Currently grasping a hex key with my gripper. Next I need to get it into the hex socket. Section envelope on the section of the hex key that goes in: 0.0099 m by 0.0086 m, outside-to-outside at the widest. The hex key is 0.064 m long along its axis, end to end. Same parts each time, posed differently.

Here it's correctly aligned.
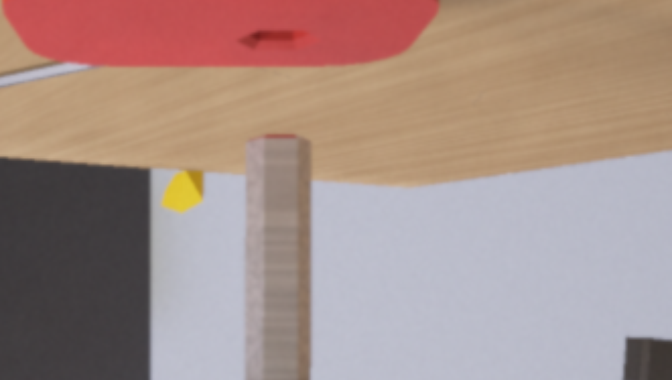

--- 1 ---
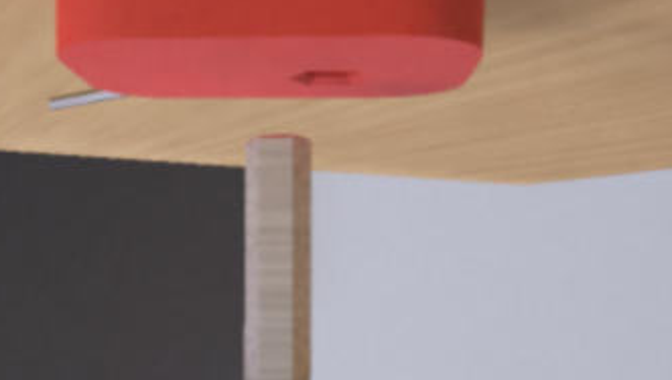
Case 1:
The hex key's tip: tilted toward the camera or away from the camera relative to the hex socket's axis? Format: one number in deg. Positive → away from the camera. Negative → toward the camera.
+1
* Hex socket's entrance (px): (330, 78)
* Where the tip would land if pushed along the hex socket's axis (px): (279, 74)

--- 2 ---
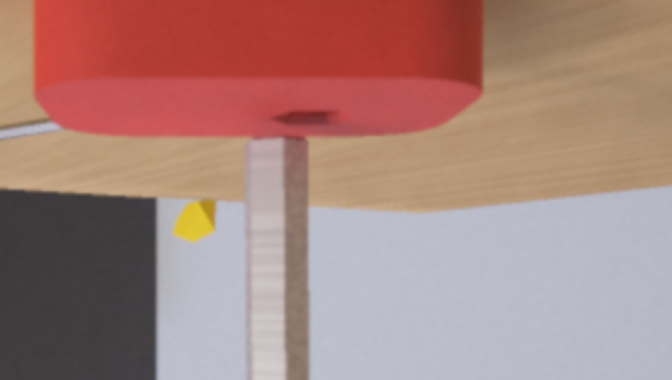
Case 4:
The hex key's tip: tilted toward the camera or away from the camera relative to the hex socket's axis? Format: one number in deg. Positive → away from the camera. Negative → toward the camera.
-2
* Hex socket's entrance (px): (312, 118)
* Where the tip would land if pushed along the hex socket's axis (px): (275, 120)

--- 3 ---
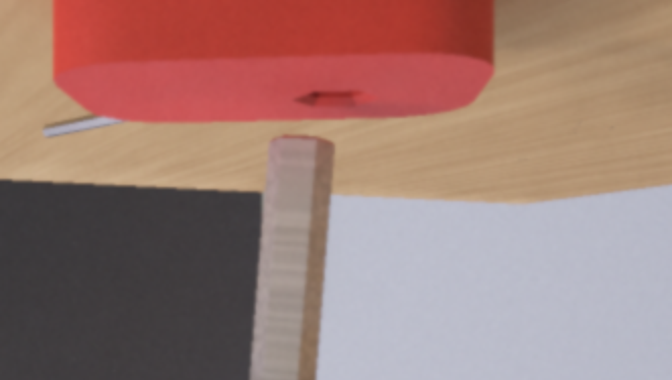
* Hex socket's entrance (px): (335, 99)
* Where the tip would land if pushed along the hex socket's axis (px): (302, 102)

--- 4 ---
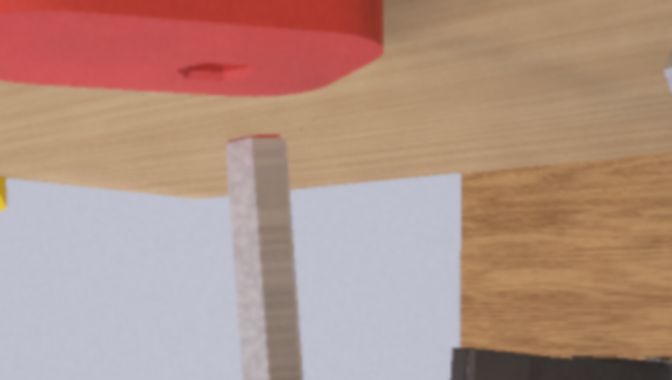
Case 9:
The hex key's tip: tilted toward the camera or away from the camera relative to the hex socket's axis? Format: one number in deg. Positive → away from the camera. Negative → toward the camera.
+1
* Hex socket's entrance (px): (215, 72)
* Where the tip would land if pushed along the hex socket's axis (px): (256, 65)

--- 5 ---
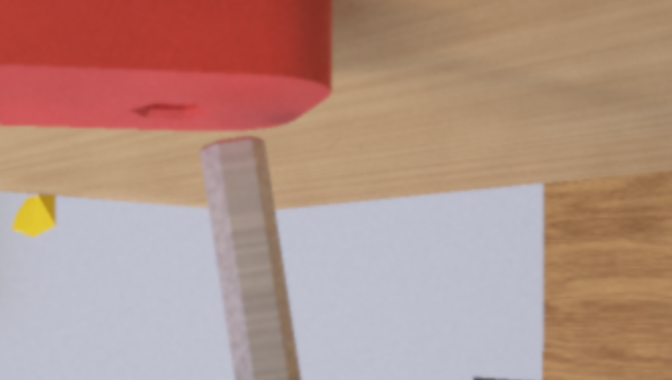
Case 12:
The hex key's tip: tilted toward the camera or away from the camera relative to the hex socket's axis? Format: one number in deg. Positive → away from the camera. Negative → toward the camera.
0
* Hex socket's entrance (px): (171, 111)
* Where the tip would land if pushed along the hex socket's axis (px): (231, 108)
